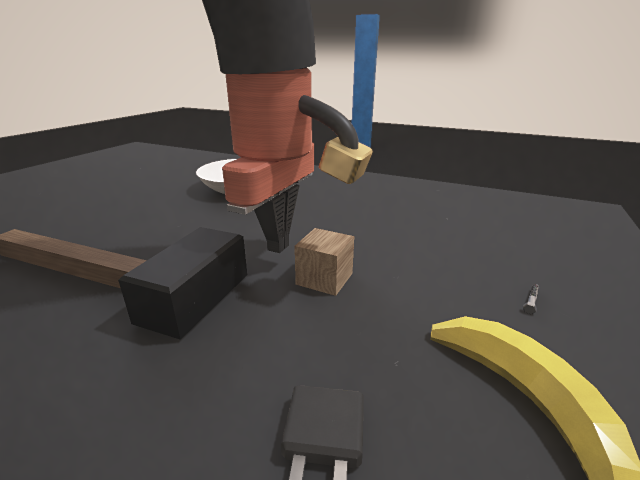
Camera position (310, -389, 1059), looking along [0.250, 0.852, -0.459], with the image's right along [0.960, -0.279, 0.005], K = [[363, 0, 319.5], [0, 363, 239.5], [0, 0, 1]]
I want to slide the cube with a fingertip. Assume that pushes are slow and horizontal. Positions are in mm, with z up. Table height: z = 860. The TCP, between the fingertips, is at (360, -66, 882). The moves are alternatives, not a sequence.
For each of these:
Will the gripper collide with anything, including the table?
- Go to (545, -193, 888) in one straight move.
Yes
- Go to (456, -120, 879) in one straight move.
Yes
